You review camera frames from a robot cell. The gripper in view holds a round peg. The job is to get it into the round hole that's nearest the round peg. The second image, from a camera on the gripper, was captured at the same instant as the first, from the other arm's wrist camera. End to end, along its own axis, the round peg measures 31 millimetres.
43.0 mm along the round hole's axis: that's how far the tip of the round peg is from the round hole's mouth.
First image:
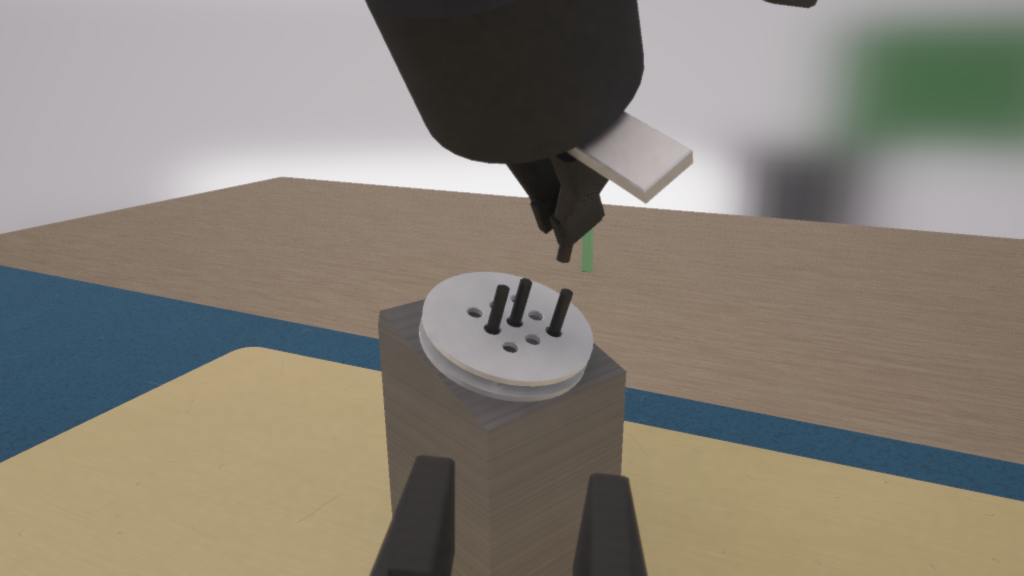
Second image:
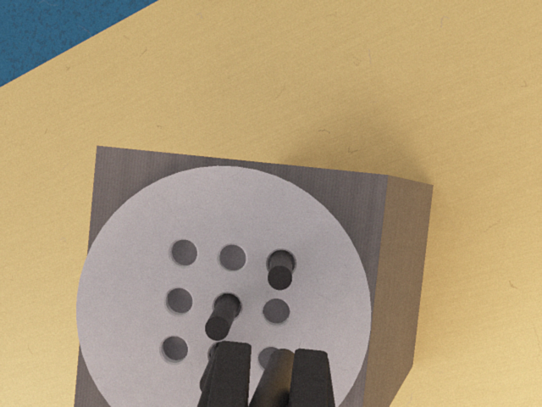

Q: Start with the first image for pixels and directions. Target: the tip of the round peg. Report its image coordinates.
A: (562, 259)
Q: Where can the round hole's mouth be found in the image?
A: (532, 338)
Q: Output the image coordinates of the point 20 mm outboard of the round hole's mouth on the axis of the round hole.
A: (544, 302)
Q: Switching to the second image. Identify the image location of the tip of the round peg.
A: (283, 363)
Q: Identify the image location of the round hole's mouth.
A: (276, 312)
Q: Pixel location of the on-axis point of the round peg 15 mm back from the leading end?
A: (273, 391)
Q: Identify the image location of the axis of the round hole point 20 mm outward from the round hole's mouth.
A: (274, 332)
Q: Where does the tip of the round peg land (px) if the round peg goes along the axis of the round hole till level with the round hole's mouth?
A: (285, 311)
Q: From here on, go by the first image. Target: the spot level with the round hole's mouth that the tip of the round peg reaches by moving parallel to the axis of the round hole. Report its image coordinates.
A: (537, 341)
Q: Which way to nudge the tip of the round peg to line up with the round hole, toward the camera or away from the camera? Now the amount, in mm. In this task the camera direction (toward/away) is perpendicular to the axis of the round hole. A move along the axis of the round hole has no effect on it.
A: 1.0 mm away
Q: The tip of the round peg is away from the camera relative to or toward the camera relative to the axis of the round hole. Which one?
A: Toward
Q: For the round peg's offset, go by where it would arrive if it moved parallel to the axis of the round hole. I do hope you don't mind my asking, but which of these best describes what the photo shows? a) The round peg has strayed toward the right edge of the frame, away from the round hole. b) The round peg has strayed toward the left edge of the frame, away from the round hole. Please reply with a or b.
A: a
